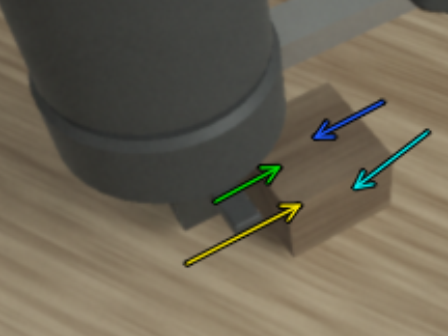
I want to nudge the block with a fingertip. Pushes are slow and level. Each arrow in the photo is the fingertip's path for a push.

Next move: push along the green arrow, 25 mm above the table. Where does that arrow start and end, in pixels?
From (215, 201) to (278, 167)

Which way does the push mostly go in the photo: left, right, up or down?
right

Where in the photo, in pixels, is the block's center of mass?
(311, 169)

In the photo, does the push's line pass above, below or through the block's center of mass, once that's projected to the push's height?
Through it

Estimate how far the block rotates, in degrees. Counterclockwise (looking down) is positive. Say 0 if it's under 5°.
0
